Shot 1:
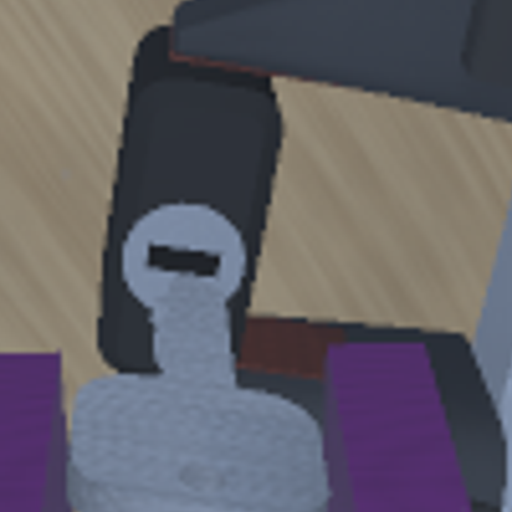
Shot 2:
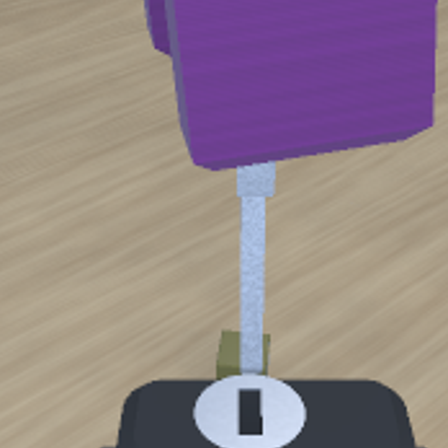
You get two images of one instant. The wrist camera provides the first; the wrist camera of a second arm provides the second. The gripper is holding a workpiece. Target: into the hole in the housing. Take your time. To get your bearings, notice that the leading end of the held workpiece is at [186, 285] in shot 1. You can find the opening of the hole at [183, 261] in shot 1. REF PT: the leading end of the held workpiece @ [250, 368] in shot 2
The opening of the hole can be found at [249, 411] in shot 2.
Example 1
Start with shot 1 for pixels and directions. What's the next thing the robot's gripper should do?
It's lined up and straight, so slide it straight in.
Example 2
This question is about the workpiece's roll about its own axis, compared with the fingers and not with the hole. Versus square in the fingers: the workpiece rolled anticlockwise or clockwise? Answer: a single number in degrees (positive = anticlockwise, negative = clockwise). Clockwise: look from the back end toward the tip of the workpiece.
-11
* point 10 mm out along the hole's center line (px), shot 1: [185, 297]
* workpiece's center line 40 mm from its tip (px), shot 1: [197, 476]
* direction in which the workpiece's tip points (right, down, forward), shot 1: [-0.04, -0.50, 0.86]
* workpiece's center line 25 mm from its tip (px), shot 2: [252, 178]
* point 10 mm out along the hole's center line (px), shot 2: [250, 346]
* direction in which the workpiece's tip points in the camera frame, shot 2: [0.00, 0.88, 0.47]
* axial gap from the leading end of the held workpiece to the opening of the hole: 7 mm
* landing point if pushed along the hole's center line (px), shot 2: [249, 412]
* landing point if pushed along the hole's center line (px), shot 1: [184, 261]
